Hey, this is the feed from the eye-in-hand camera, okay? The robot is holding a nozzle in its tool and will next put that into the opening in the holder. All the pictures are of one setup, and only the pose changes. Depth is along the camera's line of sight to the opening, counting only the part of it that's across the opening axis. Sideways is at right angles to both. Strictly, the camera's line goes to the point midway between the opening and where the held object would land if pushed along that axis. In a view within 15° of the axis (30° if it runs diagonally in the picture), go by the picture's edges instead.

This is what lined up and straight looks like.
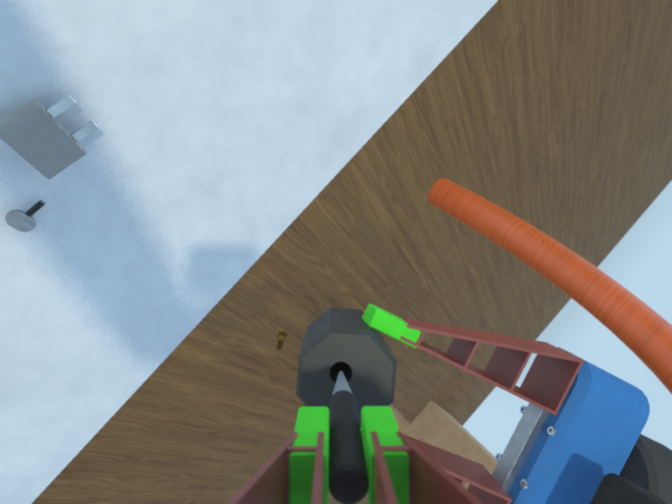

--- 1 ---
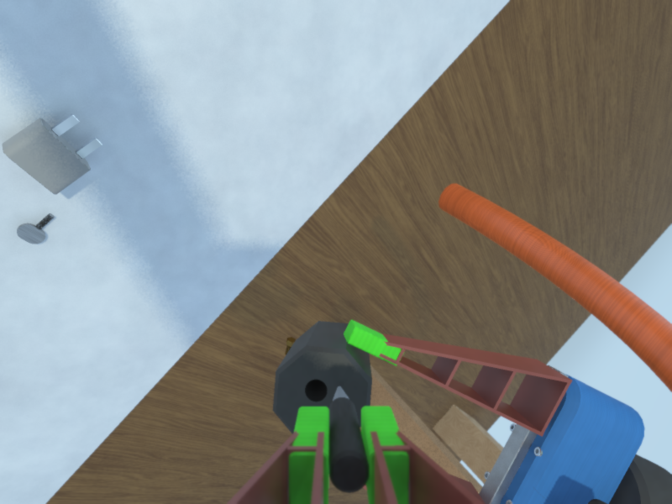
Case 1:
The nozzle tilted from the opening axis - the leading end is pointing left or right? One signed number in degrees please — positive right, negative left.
-3
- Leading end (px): (339, 388)

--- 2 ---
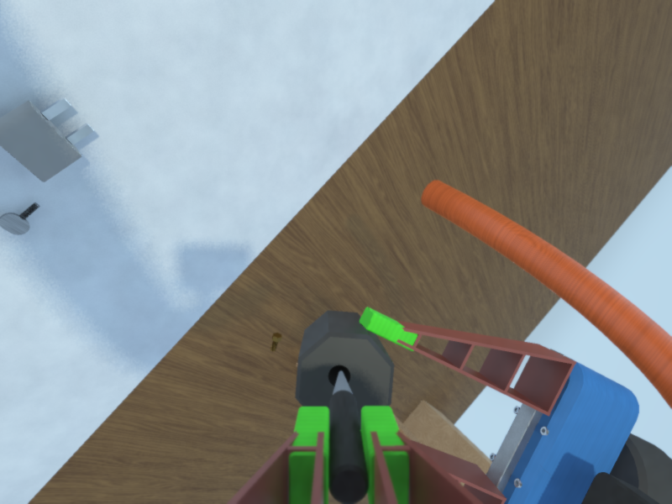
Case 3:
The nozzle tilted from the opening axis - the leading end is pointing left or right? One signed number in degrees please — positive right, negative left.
1
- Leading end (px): (340, 373)

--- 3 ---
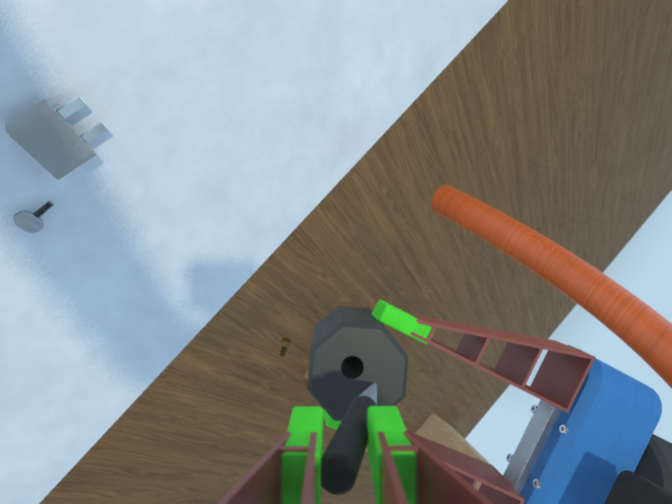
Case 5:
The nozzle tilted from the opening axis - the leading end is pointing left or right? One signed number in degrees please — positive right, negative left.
11
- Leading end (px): (374, 384)

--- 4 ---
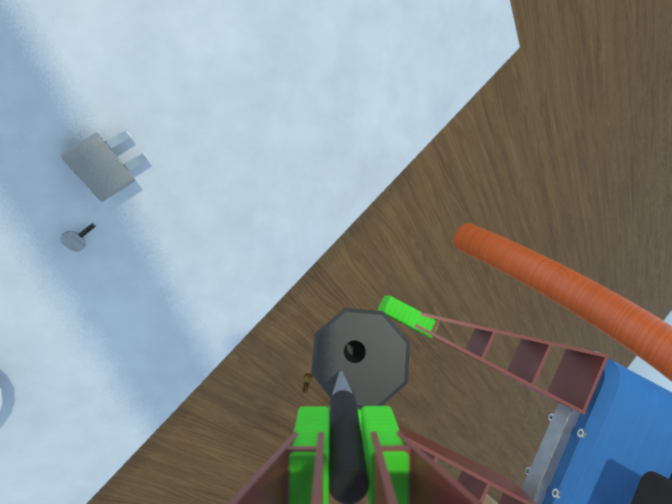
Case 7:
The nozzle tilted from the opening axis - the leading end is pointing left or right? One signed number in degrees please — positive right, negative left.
-5
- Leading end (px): (340, 373)

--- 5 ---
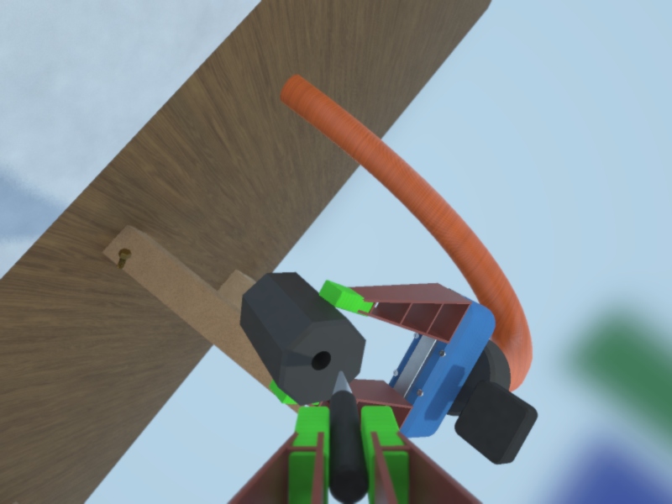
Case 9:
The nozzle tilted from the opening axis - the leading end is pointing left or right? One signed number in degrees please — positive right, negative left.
11
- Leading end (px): (340, 373)

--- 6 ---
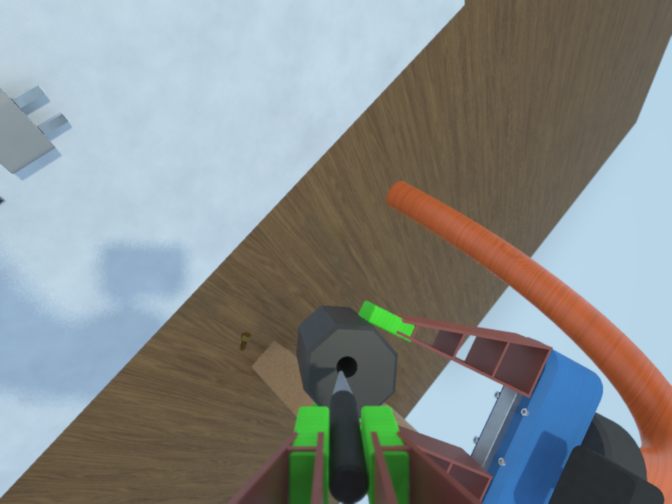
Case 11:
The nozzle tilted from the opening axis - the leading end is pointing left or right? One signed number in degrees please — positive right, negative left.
7
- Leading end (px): (340, 373)

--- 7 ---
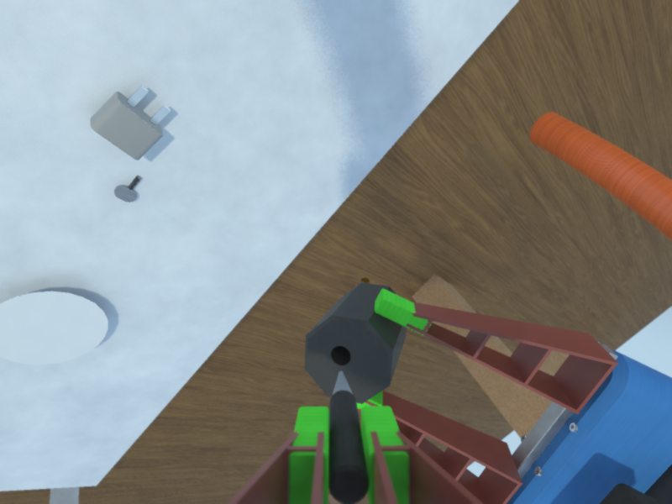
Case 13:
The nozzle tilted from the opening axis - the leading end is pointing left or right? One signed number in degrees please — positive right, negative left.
-10
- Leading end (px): (340, 373)
